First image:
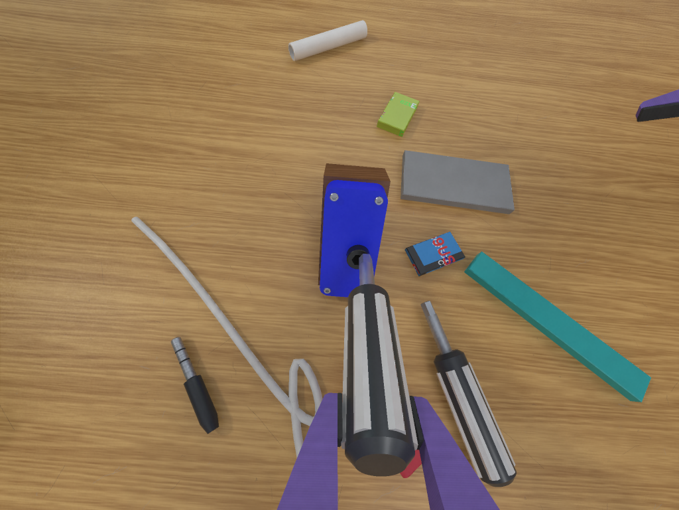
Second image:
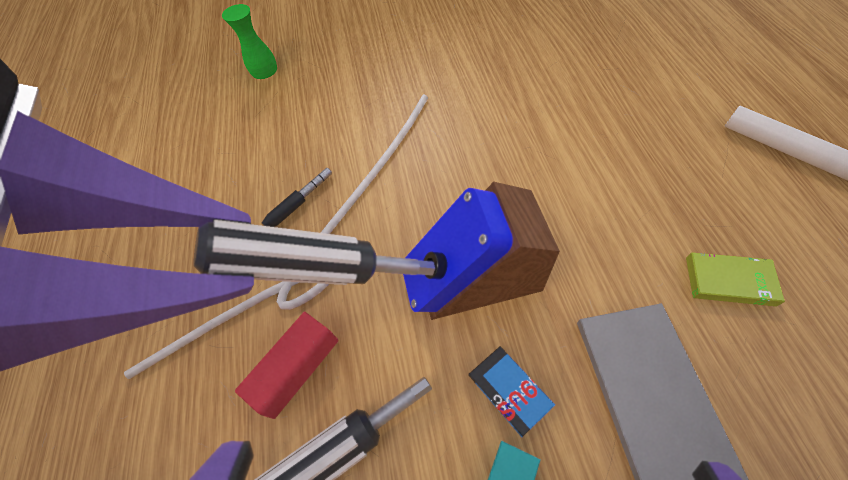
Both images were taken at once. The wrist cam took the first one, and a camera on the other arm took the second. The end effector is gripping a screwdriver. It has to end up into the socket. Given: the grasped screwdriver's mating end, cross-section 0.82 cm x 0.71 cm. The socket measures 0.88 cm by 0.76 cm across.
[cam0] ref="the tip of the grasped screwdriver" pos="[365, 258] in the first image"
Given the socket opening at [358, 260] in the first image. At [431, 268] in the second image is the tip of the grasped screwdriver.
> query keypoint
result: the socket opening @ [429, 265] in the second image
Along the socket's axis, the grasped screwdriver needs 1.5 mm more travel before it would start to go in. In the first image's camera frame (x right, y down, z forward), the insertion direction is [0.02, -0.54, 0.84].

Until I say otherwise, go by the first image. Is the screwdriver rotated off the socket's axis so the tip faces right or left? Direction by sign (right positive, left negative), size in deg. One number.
1
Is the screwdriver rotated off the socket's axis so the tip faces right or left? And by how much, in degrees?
Right, 1 degree
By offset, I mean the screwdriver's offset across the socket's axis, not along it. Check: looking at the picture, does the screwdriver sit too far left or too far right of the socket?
Too far right
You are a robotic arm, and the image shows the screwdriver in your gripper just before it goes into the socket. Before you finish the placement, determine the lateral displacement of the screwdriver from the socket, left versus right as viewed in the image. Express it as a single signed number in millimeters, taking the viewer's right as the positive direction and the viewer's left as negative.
+4.5 mm
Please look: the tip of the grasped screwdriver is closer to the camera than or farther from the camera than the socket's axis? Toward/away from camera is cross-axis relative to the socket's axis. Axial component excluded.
Closer
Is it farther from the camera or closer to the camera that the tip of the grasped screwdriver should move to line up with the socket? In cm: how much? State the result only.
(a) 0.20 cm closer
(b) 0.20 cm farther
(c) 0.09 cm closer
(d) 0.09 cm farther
b
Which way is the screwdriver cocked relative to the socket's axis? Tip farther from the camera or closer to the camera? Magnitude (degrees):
0 degrees
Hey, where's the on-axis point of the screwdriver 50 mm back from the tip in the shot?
[369, 316]
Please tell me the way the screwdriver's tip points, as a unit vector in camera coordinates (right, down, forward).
[0.04, -0.54, 0.84]
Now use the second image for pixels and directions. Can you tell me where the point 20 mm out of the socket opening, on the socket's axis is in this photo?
[397, 262]
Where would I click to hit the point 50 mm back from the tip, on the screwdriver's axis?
[342, 260]
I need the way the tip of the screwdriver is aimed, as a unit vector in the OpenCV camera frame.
[0.84, 0.11, 0.53]
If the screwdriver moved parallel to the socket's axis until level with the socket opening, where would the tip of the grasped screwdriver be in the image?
[434, 268]
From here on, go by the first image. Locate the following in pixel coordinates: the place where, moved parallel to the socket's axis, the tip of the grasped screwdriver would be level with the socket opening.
[365, 256]
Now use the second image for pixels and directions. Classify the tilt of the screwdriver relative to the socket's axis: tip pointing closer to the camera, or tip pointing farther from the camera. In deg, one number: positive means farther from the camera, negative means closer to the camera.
-1
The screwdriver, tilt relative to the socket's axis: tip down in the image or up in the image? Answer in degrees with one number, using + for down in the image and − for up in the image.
1
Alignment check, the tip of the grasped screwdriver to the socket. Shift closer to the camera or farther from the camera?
Farther
